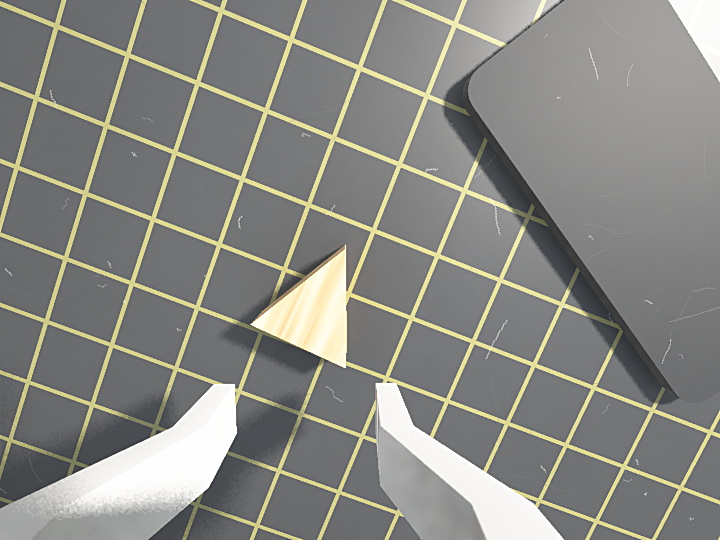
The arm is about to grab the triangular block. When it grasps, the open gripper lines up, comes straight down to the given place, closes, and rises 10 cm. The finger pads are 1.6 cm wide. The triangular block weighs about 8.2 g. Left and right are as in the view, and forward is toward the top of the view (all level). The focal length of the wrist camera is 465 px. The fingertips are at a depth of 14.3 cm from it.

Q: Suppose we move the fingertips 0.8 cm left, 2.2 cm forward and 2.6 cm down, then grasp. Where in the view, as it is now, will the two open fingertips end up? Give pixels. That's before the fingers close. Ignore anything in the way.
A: [230, 318] and [351, 317]

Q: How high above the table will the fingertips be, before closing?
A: 1.5 cm

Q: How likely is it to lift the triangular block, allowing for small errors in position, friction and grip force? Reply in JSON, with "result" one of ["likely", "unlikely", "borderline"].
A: {"result": "likely"}
